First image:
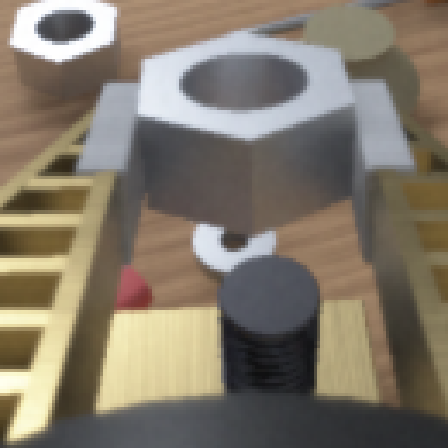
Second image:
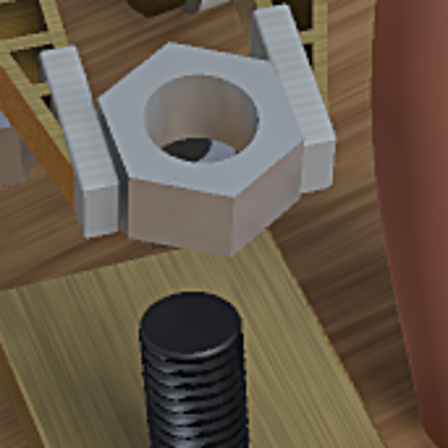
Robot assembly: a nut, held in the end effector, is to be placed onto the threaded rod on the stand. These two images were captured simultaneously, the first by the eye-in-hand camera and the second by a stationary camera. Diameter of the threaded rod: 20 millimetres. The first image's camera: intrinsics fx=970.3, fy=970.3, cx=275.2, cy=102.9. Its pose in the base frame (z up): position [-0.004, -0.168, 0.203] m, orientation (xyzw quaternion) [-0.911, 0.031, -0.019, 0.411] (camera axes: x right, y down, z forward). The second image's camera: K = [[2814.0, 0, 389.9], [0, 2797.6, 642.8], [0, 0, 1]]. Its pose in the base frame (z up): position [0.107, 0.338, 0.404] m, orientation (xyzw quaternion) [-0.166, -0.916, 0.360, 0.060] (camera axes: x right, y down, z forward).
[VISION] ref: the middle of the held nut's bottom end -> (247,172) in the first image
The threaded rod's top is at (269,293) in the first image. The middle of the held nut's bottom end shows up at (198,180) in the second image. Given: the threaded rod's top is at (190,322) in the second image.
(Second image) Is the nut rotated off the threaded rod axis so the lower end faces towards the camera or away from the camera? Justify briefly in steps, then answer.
Lower end at (198,180)
10 mm back along its center line: (200,144)
If it were straight, that would be at (195,136)
The difference has a component of 7.5 px towards the camera
At about 3.42 px/mm, that's 7.5 / 3.42 = 2.2 mm
Its rear end leans asin(2.2 / 10) = 13° that way, so its lower end points away from the camera
Answer: Away
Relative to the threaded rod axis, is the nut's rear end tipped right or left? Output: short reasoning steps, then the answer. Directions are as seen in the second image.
Lower end at (198,180)
10 mm back along its center line: (200,144)
If it were straight, that would be at (195,136)
The difference has a component of 4.0 px right
At about 5.64 px/mm, that's 4.0 / 5.64 = 0.7 mm
Its rear end leans asin(0.7 / 10) = 4° that way, so its lower end points left
Answer: Right
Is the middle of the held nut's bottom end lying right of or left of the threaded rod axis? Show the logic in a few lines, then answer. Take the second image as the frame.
Lower end at (198,180), threaded rod at (190,322)
Gap along the axis ≈ 32.3 mm
Pushed straight on, it lands at (208,317)
Its miss has a component of 18.8 px right
Scale that way ≈ 5.31 px/mm
Offset = 18.8 / 5.31 = 3.5 mm
Answer: Right
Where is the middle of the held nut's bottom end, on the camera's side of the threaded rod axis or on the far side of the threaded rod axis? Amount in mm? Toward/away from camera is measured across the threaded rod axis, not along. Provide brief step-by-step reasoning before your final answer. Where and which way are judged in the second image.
The second image: lower end at (198,180), threaded rod at (190,322)
The first image: lower end at (247,172), threaded rod at (269,293)
Let g be the gap along the axis, d the offset away from the second image's camera, and s the offset to the right in the second image
s ≈ 3.5 mm
In the second image it looks 25.3 mm out along the axis: 0.76 g + 0.65 d = 25.3
In the first image it looks 19.4 mm out along the axis: 0.61 g - 0.78 d + 0.15 s = 19.4
Solving: g = 32.3 mm, d = 1.1 mm
Answer: 1.1 mm to the far side
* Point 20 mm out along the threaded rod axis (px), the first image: (270,221)
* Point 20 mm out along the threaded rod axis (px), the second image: (183,239)
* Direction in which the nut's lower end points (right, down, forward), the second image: [-0.08, 0.51, 0.86]
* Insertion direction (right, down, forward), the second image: [0.01, 0.68, 0.73]
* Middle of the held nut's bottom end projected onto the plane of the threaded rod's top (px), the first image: (249,294)
